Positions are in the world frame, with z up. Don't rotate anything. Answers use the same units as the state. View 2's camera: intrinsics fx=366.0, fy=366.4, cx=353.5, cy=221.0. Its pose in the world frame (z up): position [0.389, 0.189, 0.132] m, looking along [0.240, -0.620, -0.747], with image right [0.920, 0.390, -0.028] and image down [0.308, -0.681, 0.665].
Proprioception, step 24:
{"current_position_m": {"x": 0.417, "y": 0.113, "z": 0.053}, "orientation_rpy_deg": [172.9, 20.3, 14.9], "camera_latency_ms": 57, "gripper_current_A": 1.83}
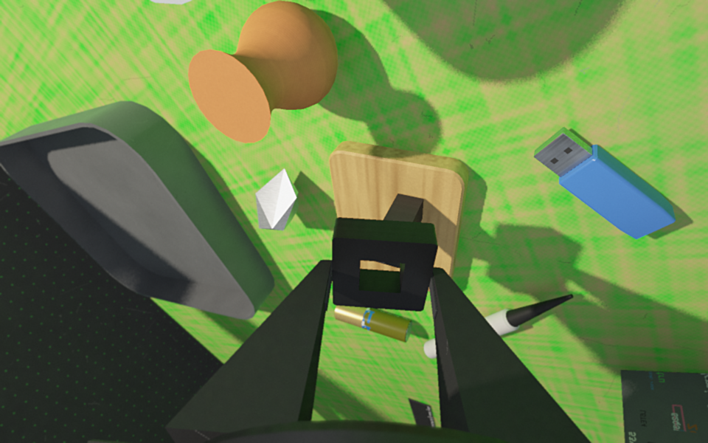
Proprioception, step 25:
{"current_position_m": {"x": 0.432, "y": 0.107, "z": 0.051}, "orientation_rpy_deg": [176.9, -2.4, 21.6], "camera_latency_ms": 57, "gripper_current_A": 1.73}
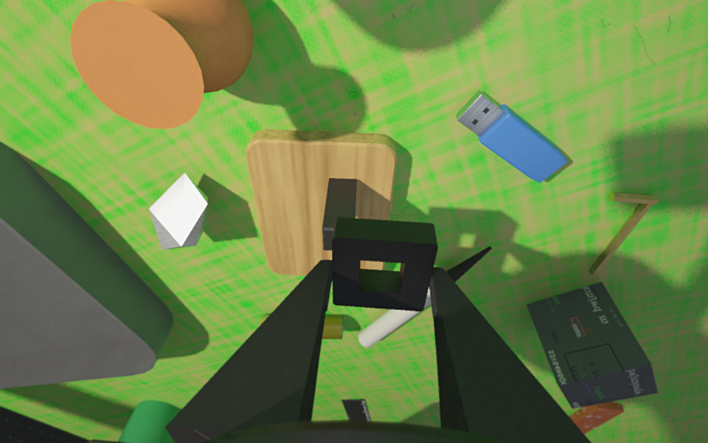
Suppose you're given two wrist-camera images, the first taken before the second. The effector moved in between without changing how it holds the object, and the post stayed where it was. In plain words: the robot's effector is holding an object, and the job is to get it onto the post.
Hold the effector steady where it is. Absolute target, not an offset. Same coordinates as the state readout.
{"x": 0.432, "y": 0.107, "z": 0.051}

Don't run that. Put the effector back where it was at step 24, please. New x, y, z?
{"x": 0.417, "y": 0.113, "z": 0.053}

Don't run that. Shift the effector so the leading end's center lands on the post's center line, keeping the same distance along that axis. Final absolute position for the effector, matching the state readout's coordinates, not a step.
{"x": 0.418, "y": 0.102, "z": 0.051}
